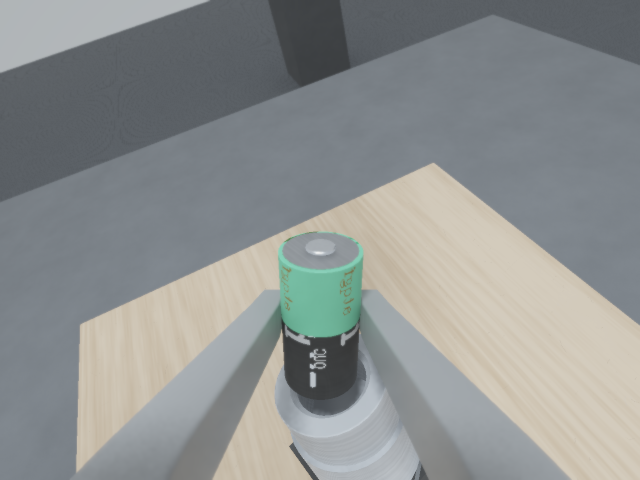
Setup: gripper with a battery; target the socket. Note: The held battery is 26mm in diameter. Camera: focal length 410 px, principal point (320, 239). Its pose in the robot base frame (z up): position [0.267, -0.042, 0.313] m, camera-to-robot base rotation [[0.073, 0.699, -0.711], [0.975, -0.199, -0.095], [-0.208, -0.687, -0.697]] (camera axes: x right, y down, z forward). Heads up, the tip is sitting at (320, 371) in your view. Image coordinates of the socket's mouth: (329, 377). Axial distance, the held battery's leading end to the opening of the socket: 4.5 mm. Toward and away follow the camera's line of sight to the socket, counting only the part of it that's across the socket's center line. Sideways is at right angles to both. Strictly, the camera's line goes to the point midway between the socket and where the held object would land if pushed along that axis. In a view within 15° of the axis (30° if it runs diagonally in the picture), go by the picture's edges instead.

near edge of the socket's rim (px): (344, 406)
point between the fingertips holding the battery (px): (320, 305)
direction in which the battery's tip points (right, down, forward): [0.00, 0.89, 0.46]
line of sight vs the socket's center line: 38.4°
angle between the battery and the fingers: 71.9°
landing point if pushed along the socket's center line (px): (324, 378)

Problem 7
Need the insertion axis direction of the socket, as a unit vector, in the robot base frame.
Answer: [0.16, 0.11, -0.98]

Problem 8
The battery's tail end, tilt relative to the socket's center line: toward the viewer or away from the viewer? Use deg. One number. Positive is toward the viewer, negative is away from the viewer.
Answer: -1.3

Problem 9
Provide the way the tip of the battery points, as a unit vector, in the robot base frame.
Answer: [0.30, -0.22, -0.93]

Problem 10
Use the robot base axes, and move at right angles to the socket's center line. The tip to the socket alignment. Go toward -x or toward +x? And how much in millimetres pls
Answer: 0.0 mm

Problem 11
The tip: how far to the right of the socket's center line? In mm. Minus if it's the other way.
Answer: -1.6

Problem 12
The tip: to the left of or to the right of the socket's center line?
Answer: left

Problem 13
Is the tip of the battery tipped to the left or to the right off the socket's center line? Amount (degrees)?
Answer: 20.8° left
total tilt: 20.9°
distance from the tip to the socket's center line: 1.7 mm
